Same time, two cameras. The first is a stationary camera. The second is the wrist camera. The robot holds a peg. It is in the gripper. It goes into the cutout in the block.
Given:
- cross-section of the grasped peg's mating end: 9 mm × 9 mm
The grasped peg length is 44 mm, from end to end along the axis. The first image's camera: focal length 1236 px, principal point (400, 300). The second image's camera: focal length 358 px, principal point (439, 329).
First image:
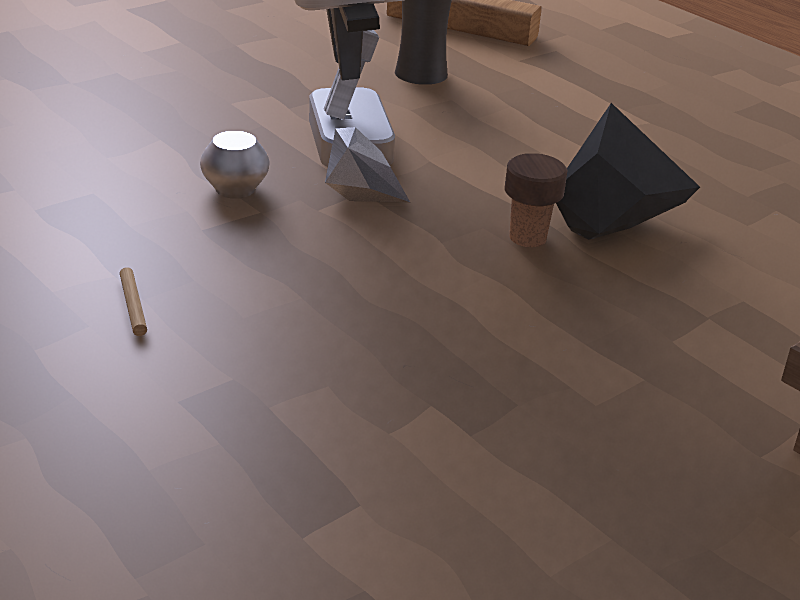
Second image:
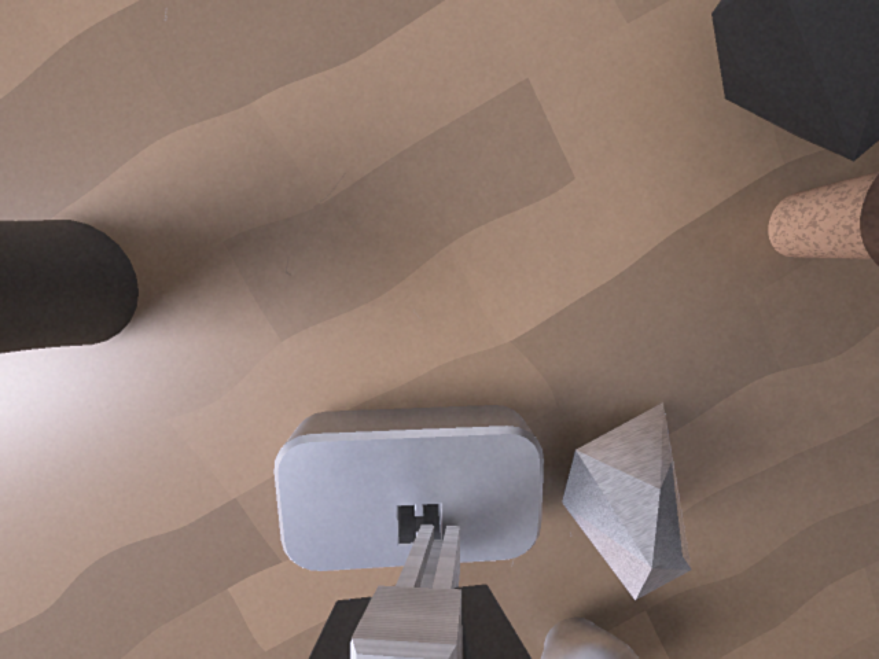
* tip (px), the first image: (333, 114)
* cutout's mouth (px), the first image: (340, 114)
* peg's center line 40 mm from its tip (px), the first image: (362, 35)
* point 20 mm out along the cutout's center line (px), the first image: (341, 76)
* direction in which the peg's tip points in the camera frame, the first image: [-0.36, 0.88, 0.32]
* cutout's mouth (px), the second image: (419, 524)
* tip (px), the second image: (440, 546)
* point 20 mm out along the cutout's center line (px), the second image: (419, 603)
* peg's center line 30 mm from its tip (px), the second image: (420, 630)
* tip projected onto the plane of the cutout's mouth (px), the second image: (440, 539)
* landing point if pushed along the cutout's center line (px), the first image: (333, 119)
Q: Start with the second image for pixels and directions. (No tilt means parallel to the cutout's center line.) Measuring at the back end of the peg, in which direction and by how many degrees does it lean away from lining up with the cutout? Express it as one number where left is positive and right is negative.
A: +8°
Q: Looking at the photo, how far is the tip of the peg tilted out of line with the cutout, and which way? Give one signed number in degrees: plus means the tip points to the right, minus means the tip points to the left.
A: 8°
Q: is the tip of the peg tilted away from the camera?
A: yes
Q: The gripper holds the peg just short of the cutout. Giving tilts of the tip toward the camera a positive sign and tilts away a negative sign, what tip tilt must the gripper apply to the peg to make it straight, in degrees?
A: +20°
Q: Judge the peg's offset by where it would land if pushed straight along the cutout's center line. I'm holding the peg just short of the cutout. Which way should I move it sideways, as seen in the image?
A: Left.
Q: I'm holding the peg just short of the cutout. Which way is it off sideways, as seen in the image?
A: Right.
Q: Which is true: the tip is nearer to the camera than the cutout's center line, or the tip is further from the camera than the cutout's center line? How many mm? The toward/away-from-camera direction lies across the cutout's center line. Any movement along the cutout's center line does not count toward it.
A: further, 4.2 mm
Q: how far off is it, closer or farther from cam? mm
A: farther, 4.2 mm
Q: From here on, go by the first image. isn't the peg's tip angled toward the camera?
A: yes
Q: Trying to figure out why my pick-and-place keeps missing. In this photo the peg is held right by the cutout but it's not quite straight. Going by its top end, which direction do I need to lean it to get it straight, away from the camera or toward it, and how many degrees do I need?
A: Toward the camera, 12°
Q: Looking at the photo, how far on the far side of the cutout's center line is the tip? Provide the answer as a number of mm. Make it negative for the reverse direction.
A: -5.3
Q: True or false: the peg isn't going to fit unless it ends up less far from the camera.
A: False
